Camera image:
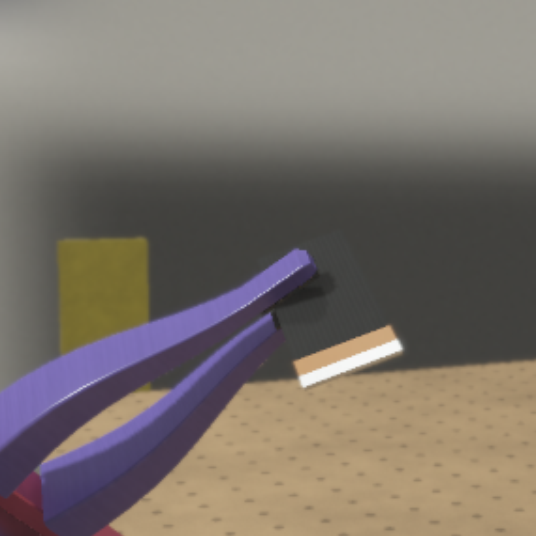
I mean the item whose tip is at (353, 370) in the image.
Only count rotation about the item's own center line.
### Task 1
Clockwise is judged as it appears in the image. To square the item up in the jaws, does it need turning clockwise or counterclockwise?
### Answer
Counterclockwise
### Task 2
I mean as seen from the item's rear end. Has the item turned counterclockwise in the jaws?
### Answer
Yes
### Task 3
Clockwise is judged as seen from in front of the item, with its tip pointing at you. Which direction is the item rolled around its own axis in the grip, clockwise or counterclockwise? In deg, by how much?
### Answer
19 degrees clockwise
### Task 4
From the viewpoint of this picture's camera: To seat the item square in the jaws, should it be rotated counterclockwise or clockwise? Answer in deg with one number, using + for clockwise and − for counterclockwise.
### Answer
-19
